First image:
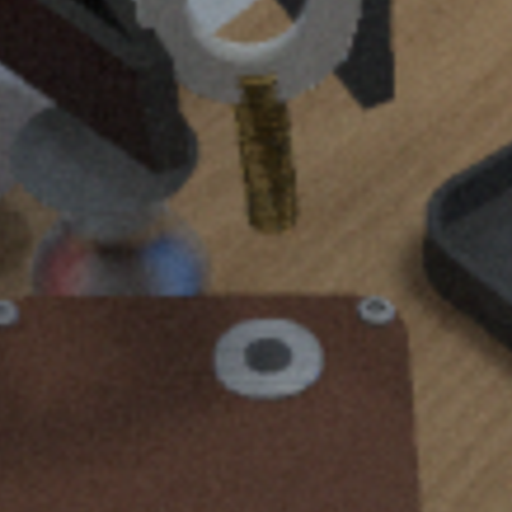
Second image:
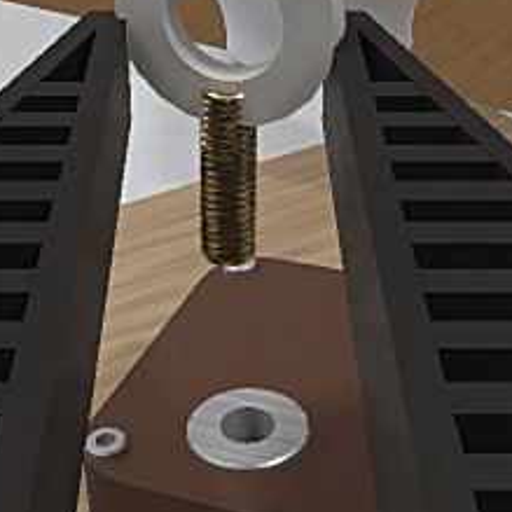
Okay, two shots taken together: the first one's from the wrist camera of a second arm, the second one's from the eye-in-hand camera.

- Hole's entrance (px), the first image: (267, 355)
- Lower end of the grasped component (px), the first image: (273, 219)
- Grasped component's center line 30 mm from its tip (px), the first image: (252, 42)
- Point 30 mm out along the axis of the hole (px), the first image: (261, 213)
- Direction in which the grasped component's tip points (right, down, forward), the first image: [0.03, 0.59, 0.81]
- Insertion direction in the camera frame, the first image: [-0.03, 0.56, 0.82]
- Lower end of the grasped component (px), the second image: (228, 252)
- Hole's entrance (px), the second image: (247, 425)
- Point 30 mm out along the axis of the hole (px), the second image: (238, 251)
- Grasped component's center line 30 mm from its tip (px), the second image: (228, 60)
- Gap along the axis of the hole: 0.0292 m
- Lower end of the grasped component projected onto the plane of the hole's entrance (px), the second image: (237, 420)
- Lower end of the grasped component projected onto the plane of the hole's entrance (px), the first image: (278, 357)
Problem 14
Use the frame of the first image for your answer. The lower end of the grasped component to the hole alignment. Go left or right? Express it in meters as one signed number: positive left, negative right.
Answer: 0.0018
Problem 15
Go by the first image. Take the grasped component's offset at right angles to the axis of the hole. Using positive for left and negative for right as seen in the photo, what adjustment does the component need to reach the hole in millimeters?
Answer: +1.8 mm
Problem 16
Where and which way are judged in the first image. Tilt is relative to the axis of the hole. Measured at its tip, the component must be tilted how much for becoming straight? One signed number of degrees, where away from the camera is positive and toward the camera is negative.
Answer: +2°
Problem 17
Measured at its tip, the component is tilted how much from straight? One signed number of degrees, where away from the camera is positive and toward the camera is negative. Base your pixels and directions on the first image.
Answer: -2°
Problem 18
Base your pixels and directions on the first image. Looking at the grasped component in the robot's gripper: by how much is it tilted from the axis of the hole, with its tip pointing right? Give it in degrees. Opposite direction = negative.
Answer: 4
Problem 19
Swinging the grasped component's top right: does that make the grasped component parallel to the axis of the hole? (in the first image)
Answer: Yes
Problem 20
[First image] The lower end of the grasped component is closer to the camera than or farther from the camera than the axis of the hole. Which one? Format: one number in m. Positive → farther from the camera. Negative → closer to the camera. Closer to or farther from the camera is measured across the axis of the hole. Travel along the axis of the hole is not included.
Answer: -0.0006
